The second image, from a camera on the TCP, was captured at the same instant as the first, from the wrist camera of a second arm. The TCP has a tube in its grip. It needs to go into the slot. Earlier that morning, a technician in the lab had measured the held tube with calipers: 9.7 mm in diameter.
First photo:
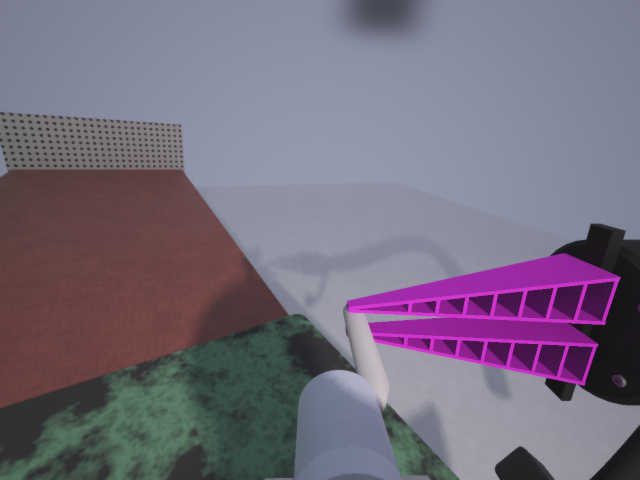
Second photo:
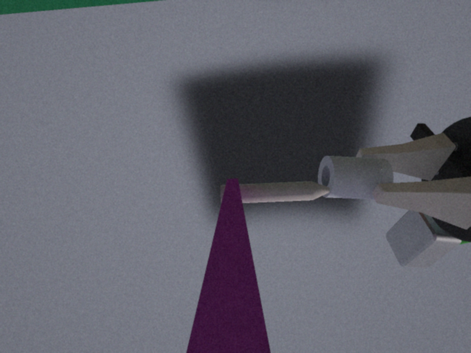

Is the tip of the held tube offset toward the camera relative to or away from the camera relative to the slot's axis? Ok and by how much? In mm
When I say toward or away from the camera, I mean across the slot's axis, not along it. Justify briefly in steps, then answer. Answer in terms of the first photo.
The first photo: tip at (381, 409), slot at (337, 406)
The second photo: tip at (329, 189), slot at (325, 176)
Let g be the gap along the axis, d the offset away from the first photo's camera, and s the offset to the right in the first photo
s ≈ 12.2 mm
In the first photo it looks -2.2 mm out along the axis: 0.62 g - 0.78 d + 0.08 s = -2.2
In the second photo it looks -2.1 mm out along the axis: 0.93 g - 0.3 d - 0.21 s = -2.1
Solving: g = 2.4 mm, d = 6.0 mm
Answer: 6.0 mm away
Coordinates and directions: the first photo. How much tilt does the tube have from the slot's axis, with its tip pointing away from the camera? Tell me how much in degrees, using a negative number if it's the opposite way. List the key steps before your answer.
Tip at (381, 409)
50 mm back along its center line: (354, 316)
If it were straight, that would be at (356, 331)
The difference has a component of 15.5 px toward the camera
At about 2.05 px/mm, that's 15.5 / 2.05 = 7.6 mm
Its rear end leans asin(7.6 / 50) = 9° that way, so its tip points away from the camera
Answer: 9
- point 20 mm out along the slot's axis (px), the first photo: (333, 366)
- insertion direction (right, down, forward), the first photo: [0.04, 0.14, -0.99]
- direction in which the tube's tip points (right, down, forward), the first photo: [0.06, 0.29, -0.96]
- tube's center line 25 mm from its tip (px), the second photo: (279, 191)
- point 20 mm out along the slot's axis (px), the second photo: (289, 174)
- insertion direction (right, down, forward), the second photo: [1.00, 0.05, 0.08]
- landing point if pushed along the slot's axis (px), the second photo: (334, 190)
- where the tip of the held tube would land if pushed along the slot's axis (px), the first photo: (383, 415)
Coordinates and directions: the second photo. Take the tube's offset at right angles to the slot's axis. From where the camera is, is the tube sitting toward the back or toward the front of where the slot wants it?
front
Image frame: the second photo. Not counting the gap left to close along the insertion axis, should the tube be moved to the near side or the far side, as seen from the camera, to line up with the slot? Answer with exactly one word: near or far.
far
